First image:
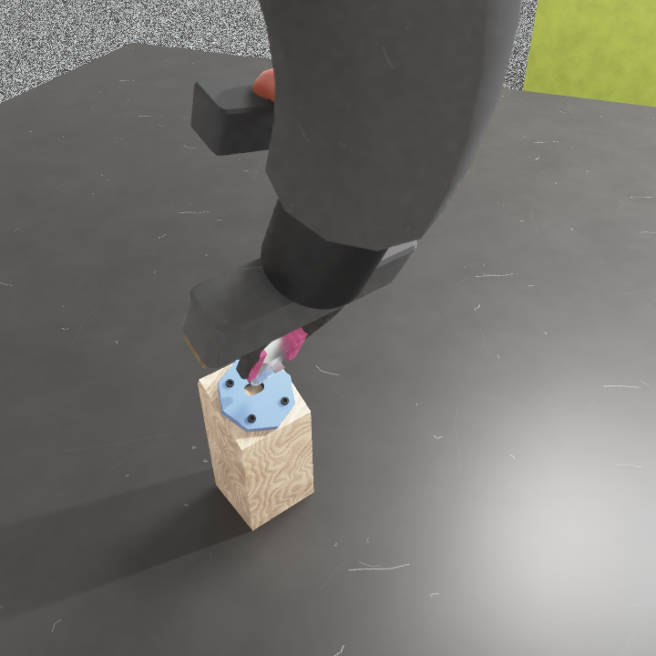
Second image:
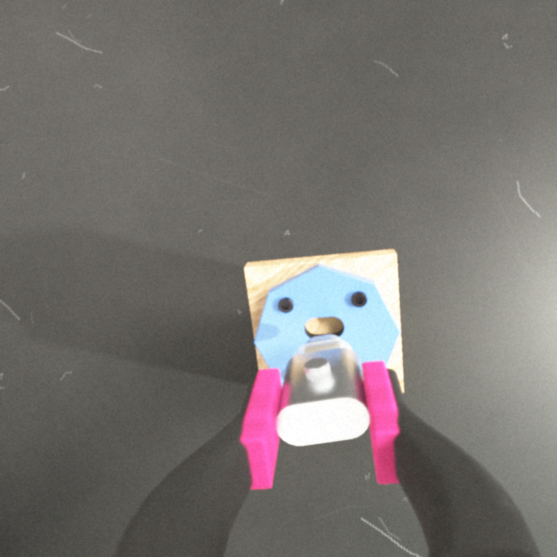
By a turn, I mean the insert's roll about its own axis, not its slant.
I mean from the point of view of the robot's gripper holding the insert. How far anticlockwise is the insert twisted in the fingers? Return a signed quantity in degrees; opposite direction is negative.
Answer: +6
